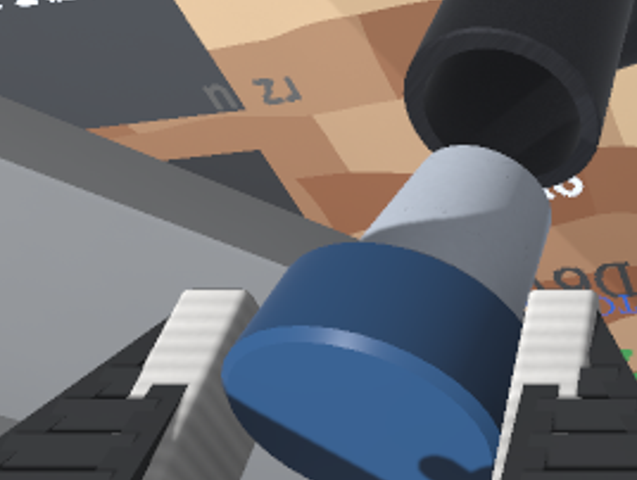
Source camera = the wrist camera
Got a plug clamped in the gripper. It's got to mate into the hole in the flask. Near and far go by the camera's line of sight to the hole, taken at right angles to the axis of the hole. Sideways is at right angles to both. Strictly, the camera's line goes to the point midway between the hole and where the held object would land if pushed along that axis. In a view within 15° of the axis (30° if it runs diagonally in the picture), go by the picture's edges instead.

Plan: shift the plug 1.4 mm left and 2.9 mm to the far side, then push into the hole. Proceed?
No. That move goes the wrong way. Swing the plug's back end 6° right, pivoting on its leading end. Shift the plug 1.4 mm left and 2.9 mm to the near side. Then guide it straight in.
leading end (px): (484, 202)
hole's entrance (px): (502, 117)
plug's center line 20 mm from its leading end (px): (423, 317)
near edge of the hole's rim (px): (524, 56)
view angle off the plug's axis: 45°
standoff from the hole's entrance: 13.2 mm
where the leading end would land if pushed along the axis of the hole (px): (507, 137)
